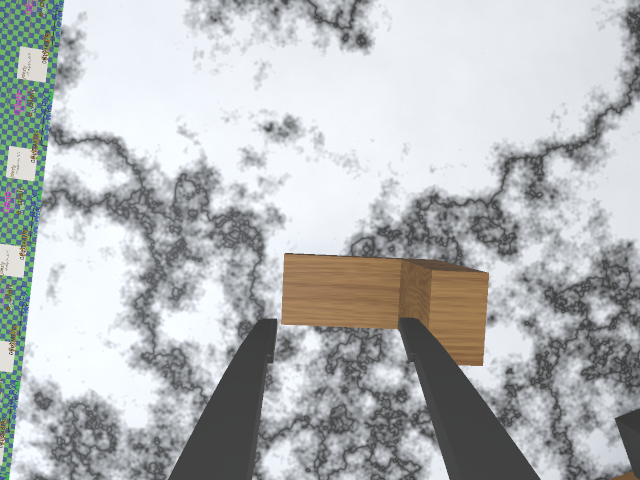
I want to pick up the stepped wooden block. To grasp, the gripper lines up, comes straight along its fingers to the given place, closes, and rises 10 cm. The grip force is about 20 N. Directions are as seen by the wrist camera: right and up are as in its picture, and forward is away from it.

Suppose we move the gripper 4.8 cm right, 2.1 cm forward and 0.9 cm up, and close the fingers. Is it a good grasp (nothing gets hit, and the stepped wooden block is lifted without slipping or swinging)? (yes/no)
yes
